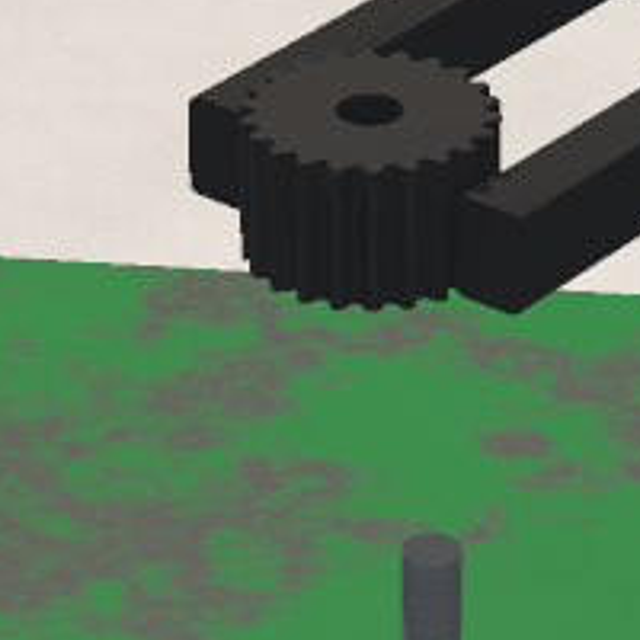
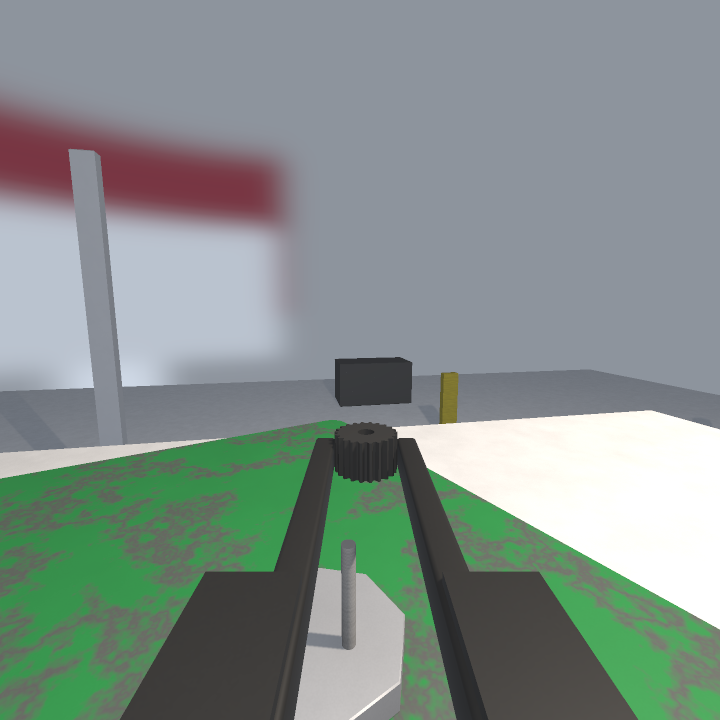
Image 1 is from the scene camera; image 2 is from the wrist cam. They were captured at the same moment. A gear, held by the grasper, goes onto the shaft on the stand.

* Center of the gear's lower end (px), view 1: (369, 247)
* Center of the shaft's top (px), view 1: (432, 549)
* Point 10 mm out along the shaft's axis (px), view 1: (433, 455)
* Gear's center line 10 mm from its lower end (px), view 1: (369, 148)
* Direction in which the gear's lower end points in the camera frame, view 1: [0.04, 0.87, 0.50]
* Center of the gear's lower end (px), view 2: (365, 468)
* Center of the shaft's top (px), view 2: (348, 544)
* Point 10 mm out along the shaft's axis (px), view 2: (348, 519)
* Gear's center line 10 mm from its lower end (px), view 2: (365, 441)
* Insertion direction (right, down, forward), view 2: [0.00, 0.99, 0.14]
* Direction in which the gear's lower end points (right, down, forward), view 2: [0.00, 0.99, 0.14]
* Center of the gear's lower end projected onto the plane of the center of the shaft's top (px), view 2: (365, 542)
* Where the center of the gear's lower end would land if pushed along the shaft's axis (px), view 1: (368, 529)
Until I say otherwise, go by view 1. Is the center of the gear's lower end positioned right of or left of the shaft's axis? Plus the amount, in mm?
Left, 5.8 mm
